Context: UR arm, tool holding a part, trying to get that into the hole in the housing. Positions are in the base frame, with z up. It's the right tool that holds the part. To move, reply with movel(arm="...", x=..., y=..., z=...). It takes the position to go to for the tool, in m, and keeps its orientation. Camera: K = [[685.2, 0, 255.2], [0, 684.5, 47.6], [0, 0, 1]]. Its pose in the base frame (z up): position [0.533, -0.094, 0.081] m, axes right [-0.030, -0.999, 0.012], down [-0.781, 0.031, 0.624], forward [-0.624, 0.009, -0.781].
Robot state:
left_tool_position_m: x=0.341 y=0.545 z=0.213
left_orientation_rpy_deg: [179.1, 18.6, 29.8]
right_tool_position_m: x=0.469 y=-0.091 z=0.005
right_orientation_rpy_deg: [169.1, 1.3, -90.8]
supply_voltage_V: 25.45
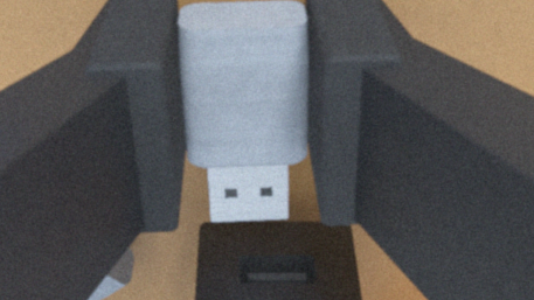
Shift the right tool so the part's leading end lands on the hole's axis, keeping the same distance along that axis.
movel(arm="right", x=0.469, y=-0.096, z=0.007)
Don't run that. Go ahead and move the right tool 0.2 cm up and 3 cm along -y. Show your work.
Now at x=0.469 y=-0.091 z=0.005
Move by x=0.000 y=-0.030 z=0.002
x: 0.469 + 0.000 = 0.469
y: -0.091 - 0.030 = -0.121
z: 0.005 + 0.002 = 0.007
So: movel(arm="right", x=0.469, y=-0.121, z=0.007)
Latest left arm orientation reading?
[179.1, 18.6, 29.8]
